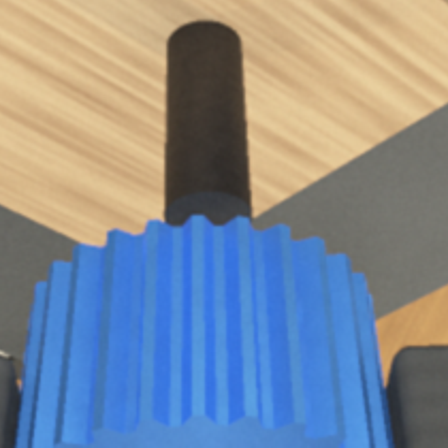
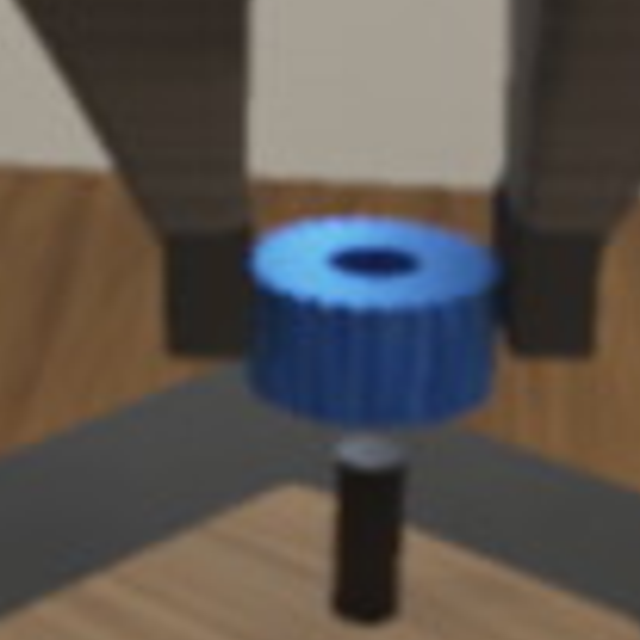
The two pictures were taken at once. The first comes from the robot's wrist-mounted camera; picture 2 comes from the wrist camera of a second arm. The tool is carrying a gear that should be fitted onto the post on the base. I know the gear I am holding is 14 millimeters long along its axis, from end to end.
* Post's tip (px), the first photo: (208, 217)
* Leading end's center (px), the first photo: (202, 312)
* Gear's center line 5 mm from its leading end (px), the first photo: (202, 375)
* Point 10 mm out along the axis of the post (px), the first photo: (210, 330)
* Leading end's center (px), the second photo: (369, 380)
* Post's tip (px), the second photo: (372, 452)
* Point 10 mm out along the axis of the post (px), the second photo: (375, 368)
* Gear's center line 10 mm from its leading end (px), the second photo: (372, 294)
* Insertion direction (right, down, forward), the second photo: [-0.02, 0.95, 0.33]
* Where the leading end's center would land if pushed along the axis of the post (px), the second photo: (365, 451)
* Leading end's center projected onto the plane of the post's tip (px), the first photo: (200, 217)
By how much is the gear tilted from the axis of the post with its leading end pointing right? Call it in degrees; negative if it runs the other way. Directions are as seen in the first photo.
0
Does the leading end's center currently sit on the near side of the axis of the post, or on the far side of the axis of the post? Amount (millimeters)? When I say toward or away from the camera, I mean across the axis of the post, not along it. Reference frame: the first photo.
Near side, 0.1 mm
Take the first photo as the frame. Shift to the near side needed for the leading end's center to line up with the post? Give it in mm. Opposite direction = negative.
-0.1
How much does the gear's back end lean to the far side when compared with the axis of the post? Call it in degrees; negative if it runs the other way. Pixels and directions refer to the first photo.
0
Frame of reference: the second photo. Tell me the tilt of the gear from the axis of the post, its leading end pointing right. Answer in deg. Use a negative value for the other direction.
0
